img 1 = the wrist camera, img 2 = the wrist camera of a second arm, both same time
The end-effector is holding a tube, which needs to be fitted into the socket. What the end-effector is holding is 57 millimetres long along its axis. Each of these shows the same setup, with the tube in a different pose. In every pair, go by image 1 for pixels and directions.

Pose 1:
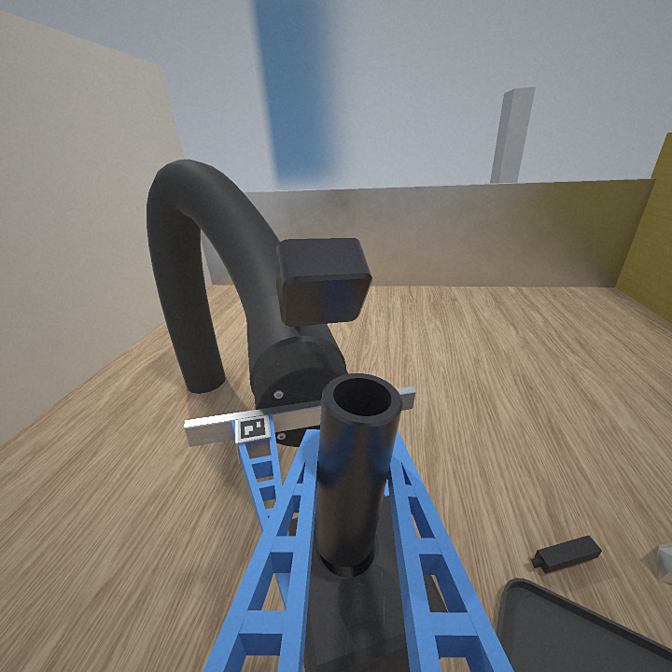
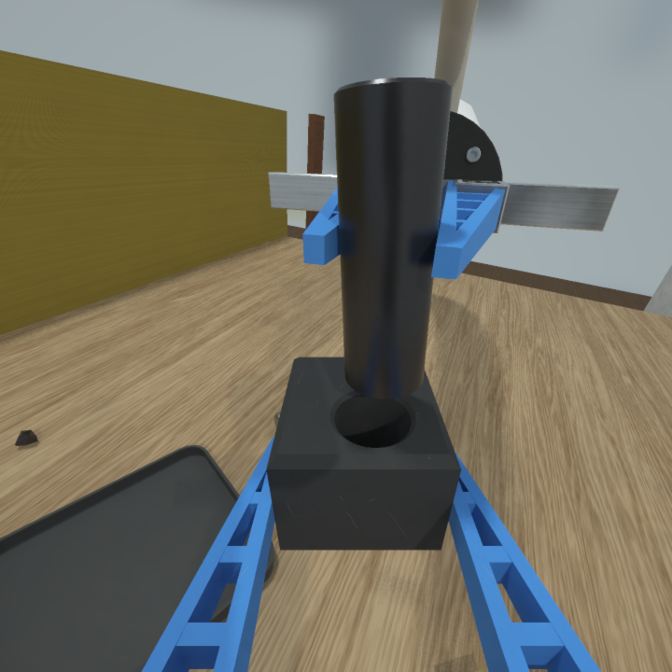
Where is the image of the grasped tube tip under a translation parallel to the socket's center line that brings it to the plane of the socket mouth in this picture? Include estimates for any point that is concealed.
(342, 553)

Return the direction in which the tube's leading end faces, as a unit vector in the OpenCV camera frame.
[-0.08, 0.87, 0.49]

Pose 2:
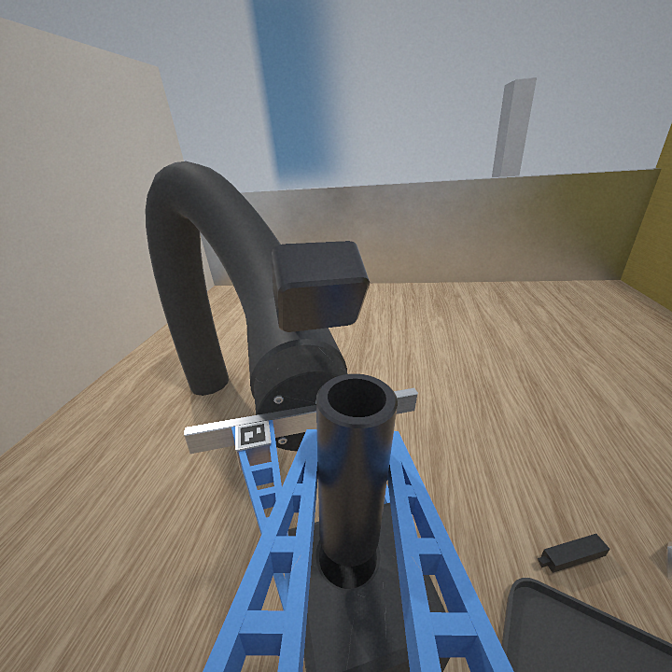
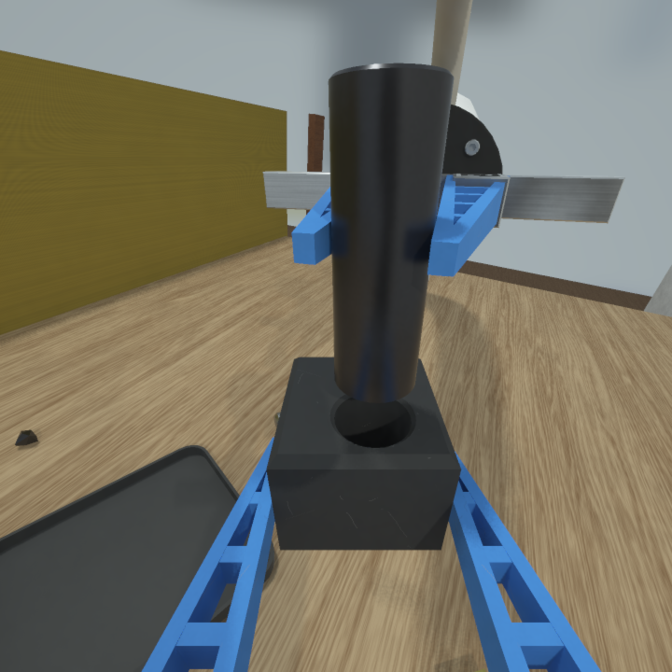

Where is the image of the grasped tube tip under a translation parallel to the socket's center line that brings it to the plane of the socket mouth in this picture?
(348, 553)

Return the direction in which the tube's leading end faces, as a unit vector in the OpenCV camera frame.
[-0.03, 0.87, 0.50]
